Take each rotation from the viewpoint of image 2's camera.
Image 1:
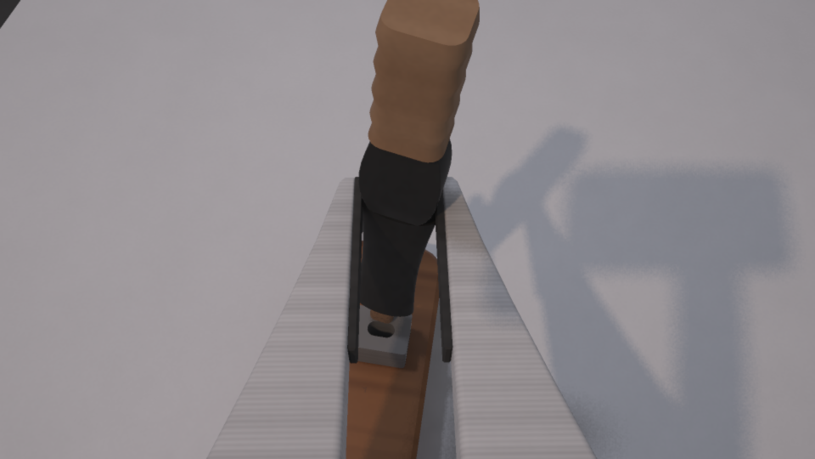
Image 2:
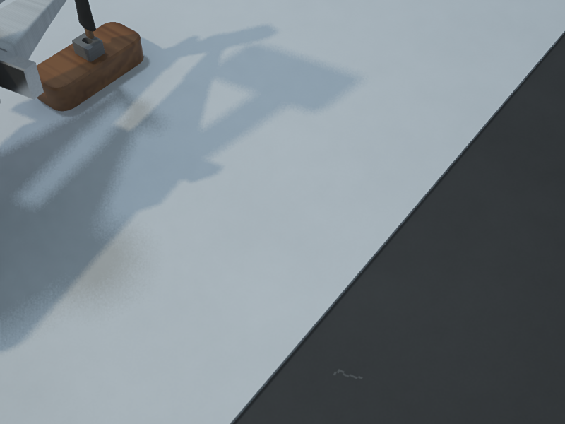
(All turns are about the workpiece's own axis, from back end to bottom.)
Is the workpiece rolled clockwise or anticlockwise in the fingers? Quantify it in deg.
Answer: clockwise, 18°
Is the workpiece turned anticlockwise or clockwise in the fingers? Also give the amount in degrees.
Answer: clockwise, 18°
